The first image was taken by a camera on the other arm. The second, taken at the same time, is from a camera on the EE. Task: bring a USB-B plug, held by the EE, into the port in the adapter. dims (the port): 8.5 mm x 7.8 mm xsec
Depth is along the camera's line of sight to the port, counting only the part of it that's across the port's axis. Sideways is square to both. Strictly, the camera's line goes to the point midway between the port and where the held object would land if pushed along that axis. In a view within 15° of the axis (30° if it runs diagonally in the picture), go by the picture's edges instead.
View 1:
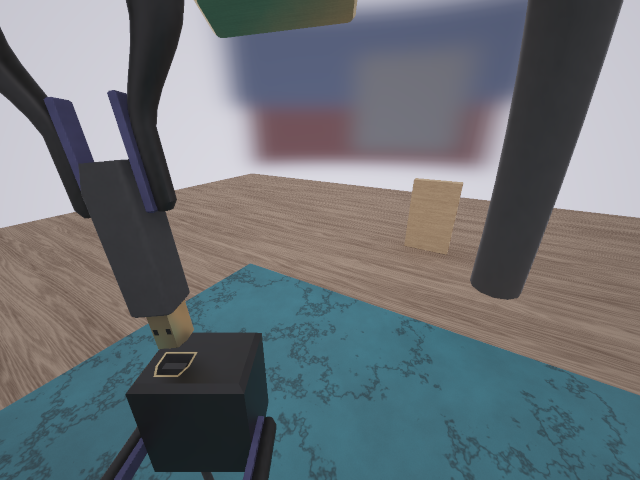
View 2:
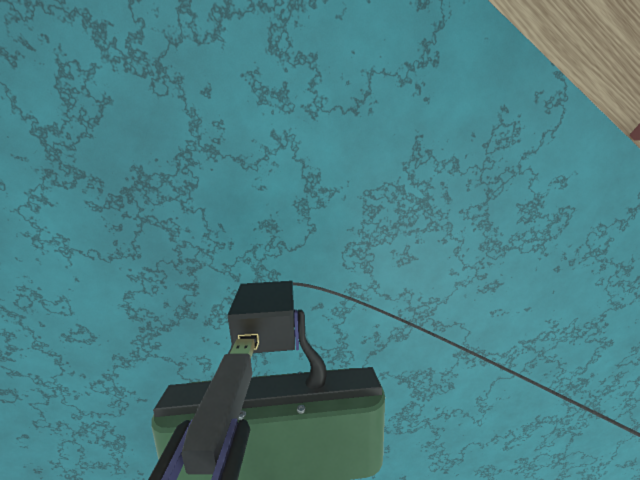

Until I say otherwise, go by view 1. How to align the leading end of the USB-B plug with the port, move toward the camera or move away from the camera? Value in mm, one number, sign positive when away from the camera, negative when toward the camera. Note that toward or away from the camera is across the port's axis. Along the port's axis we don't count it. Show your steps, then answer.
View 1: leading end at (175, 339), port at (174, 363)
View 2: leading end at (246, 345), port at (248, 342)
Let g be the gap along the axis, d the offset away from view 1's camera, and s the offset to the right in view 1
s ≈ 1.7 mm
In view 1 it looks 6.2 mm out along the axis: 0.76 g + 0.65 d - 0.01 s = 6.2
In view 2 it looks 1.6 mm out along the axis: 0.62 g - 0.48 d - 0.62 s = 1.6
Solving: g = 6.1 mm, d = 2.4 mm
So: -2.4
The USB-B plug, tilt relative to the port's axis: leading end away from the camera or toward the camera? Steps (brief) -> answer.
If it were straight, the USB-B plug would be seen about 54° from end-on
It's seen about 58° from end-on
Its rear end leans 58 - 54 = 4° away from the camera, so its leading end points toward the camera
So: toward
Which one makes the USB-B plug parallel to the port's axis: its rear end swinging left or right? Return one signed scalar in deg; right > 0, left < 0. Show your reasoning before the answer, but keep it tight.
Leading end at (175, 339)
30 mm back along its center line: (141, 243)
If it were straight, that would be at (150, 243)
The difference has a component of 9.0 px left
At about 4.78 px/mm, that's 9.0 / 4.78 = 1.9 mm
Its rear end leans asin(1.9 / 30) = 4° that way, so its leading end points right
So: 4
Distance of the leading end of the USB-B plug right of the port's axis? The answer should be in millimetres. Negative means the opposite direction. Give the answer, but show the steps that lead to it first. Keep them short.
Leading end at (175, 339), port at (174, 363)
Gap along the axis ≈ 6.1 mm
Pushed straight in, it lands at (179, 355)
Its miss has a component of 7.0 px right
Scale that way ≈ 4.07 px/mm
Offset = 7.0 / 4.07 = 1.7 mm
So: 1.7
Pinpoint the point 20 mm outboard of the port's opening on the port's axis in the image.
(158, 305)
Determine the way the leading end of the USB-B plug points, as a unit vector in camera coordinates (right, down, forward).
[0.09, 0.93, 0.35]
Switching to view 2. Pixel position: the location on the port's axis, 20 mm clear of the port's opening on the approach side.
(241, 373)
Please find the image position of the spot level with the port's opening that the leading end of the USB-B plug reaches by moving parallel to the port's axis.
(248, 337)
